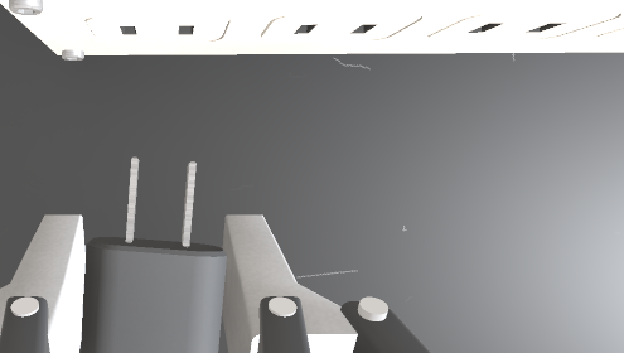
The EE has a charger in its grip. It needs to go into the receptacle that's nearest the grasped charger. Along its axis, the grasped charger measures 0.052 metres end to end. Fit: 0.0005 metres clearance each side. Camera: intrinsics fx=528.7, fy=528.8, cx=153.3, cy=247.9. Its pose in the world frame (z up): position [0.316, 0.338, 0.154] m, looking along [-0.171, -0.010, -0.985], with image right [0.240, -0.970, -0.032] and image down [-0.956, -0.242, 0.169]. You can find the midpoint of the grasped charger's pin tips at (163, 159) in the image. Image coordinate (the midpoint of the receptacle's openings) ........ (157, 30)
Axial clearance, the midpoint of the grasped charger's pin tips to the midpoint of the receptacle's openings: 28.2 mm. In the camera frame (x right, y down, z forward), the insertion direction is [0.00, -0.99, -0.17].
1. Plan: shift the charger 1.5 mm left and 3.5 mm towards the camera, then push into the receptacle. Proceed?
Not yet. That move goes the wrong way. Swing the charger's back end 4° right and 3° away from the camera, pivoting on its tip. Move the charger 1.5 mm left and 3.5 mm away from the camera. Then guide it straight in.

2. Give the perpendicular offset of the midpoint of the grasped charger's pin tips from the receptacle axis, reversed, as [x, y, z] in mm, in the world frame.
[-0.4, 1.5, -3.5]

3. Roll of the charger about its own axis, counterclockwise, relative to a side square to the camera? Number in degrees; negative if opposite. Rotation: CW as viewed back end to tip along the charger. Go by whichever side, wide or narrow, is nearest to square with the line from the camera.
-1

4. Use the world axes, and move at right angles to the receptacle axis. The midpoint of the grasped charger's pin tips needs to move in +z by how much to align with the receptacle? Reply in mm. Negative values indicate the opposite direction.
-3.5

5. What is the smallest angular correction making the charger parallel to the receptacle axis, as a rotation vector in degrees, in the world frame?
[1, -3, 4]

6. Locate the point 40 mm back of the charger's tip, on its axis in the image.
(150, 333)

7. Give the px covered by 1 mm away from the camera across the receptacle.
1.1

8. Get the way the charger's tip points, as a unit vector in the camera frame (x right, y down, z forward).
[0.08, -0.99, -0.11]

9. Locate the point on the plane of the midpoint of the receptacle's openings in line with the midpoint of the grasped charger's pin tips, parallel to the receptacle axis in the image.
(164, 26)
